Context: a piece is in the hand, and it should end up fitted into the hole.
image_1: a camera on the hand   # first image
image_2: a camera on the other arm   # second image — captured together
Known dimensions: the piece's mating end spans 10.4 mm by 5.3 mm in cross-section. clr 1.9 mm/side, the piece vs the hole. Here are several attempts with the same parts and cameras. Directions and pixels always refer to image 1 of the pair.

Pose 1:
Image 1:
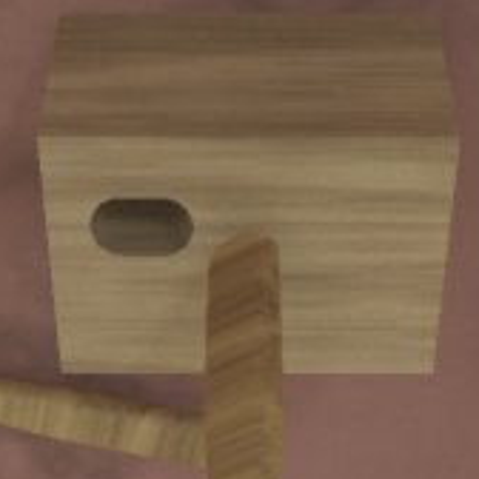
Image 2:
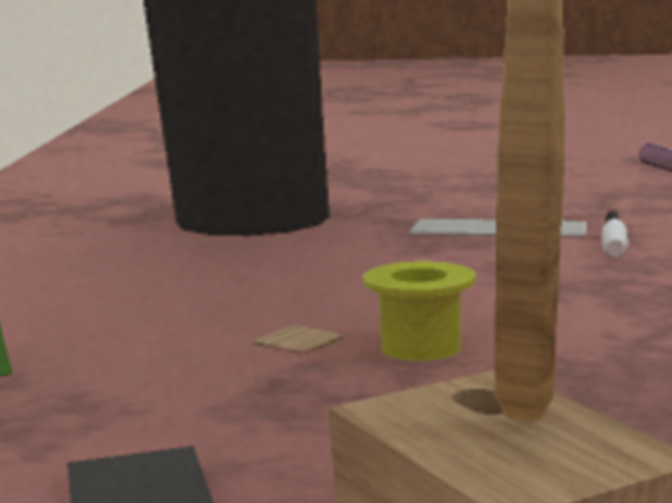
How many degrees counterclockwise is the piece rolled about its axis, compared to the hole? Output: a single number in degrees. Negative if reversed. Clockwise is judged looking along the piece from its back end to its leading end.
29

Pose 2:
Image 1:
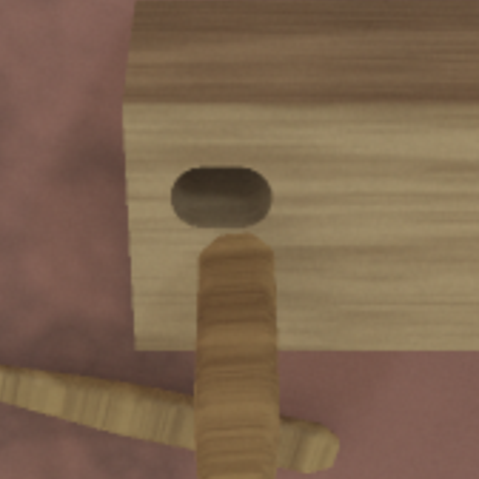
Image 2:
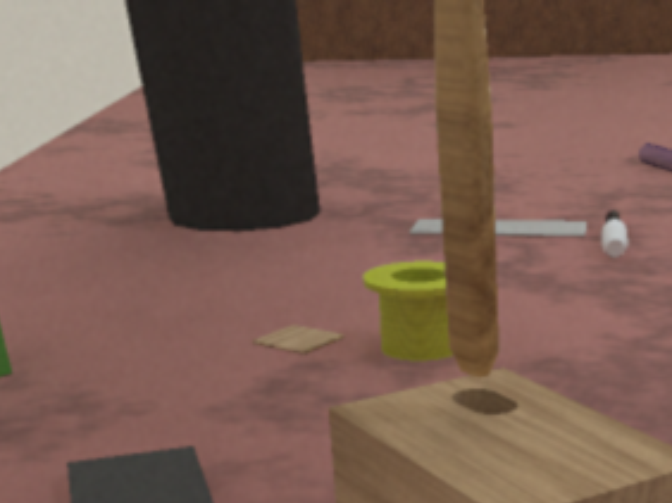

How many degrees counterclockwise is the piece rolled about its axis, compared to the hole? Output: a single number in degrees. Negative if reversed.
5
